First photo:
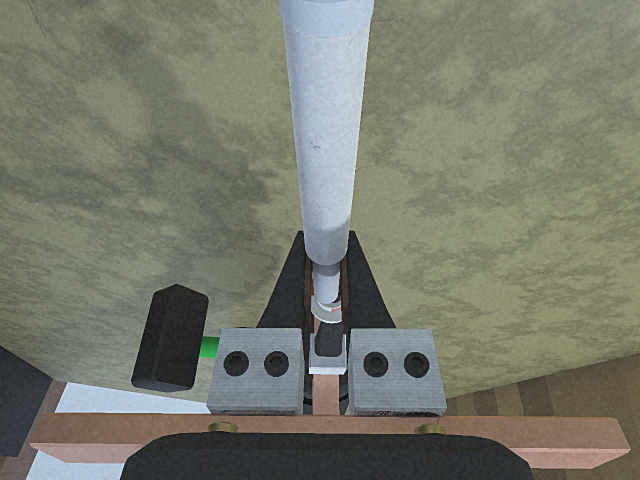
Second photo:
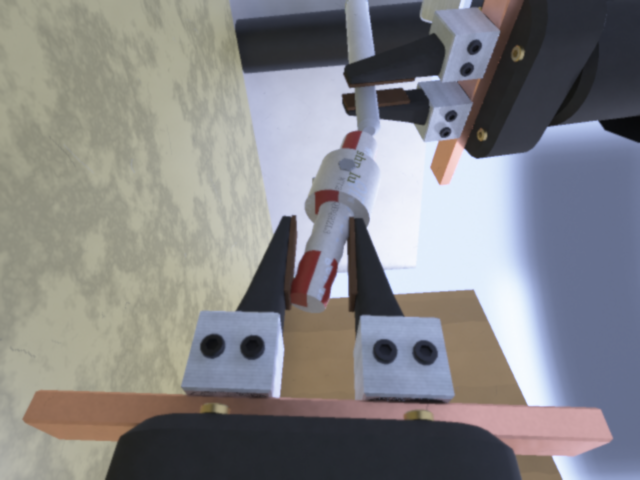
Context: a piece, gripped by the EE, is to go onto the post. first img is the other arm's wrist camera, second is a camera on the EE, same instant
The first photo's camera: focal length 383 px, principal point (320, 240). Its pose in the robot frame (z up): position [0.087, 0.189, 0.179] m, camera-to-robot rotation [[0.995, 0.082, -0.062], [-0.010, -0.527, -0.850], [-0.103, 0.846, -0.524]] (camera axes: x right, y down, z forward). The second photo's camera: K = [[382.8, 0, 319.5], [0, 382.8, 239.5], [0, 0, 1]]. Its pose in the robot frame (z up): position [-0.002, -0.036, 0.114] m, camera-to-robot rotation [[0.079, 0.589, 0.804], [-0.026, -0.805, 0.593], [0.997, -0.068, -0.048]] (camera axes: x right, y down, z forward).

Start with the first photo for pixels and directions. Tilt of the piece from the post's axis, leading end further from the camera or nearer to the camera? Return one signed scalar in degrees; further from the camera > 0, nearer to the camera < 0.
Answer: -15
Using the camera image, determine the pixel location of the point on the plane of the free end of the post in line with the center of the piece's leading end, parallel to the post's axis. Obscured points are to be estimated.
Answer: (332, 285)
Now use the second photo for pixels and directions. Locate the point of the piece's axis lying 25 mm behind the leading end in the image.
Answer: (342, 197)
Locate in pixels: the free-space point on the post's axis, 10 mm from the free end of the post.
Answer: (371, 150)
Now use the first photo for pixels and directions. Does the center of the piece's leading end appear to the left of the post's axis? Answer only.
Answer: no
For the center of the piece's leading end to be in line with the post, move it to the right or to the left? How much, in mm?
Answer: 2.1 mm left
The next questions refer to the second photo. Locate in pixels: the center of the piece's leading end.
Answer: (359, 145)
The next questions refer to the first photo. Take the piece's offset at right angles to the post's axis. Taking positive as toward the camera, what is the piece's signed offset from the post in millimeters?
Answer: -3.2 mm
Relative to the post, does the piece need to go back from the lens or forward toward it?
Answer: Forward toward the lens, 3.2 mm.
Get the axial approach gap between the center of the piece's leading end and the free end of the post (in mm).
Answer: 4.7
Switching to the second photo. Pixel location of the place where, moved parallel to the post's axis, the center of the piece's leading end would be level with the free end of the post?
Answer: (359, 136)
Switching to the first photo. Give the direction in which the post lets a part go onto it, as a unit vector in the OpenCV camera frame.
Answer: [-0.01, -0.50, -0.87]
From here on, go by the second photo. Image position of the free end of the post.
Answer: (369, 131)
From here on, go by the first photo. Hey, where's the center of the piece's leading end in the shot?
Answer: (332, 290)
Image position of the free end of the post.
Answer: (326, 294)
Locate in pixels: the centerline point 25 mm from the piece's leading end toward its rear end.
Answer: (331, 298)
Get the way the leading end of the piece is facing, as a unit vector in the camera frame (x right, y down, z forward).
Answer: [-0.02, -0.25, -0.97]
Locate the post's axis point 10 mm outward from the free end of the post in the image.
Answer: (326, 304)
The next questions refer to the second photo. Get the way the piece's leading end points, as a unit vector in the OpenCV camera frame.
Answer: [0.28, -0.78, 0.57]
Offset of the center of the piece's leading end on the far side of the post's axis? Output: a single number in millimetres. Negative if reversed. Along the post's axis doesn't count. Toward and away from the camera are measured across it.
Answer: 1.6
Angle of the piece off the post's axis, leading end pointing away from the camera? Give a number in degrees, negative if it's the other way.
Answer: 3
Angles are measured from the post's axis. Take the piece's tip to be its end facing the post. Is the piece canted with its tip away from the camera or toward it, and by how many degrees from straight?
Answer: Tip away from the camera, 3°
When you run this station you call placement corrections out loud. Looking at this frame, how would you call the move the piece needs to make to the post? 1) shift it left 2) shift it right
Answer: 2
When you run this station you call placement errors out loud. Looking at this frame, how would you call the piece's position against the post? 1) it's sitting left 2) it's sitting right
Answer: 1
